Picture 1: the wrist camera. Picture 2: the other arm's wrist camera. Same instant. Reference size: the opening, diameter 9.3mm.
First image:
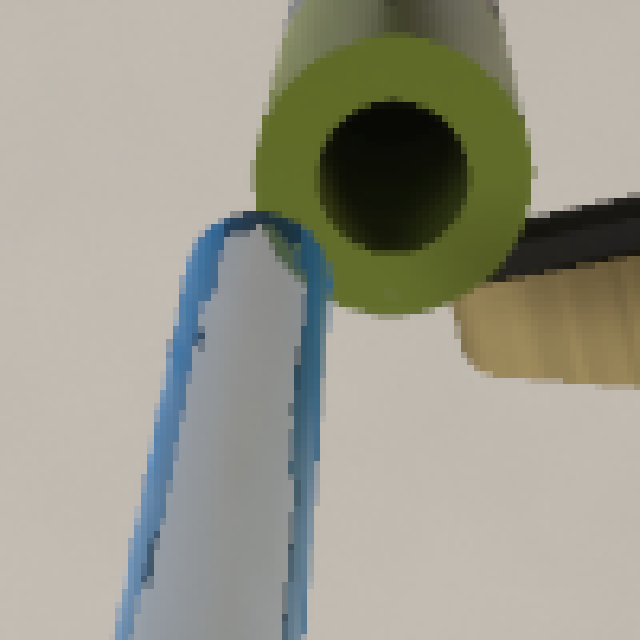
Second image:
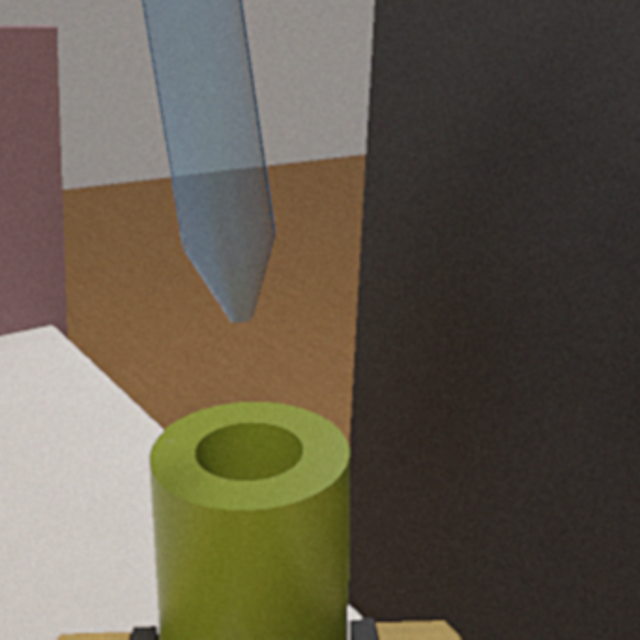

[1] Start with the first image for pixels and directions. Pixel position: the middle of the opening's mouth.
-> (393, 177)
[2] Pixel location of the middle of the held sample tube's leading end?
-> (262, 242)
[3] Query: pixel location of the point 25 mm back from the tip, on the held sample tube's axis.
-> (243, 387)
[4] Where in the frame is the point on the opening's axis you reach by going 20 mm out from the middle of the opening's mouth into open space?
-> (392, 237)
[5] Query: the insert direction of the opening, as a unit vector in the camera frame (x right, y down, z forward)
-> [0.05, -0.34, 0.94]
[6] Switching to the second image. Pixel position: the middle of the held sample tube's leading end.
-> (241, 318)
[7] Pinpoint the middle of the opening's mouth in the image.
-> (249, 449)
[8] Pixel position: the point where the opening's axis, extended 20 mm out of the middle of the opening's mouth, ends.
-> (242, 224)
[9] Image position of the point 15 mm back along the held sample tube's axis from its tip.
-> (216, 158)
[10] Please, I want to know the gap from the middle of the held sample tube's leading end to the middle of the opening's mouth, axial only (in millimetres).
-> 8.7 mm
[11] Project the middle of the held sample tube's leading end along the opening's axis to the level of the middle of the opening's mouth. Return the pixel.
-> (244, 404)
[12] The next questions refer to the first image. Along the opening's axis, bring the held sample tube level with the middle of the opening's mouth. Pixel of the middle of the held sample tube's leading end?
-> (267, 216)
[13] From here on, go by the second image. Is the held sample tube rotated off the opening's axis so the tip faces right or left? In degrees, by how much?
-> right, 6.8°
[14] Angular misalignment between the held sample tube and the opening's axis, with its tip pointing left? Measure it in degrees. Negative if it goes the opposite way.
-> -6.8
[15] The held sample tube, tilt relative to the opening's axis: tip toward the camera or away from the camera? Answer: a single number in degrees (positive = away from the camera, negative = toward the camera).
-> -2.2
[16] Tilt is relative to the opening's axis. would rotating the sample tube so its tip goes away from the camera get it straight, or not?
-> yes
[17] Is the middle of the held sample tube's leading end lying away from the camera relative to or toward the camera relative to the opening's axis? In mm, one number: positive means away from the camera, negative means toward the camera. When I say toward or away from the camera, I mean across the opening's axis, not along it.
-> 8.0
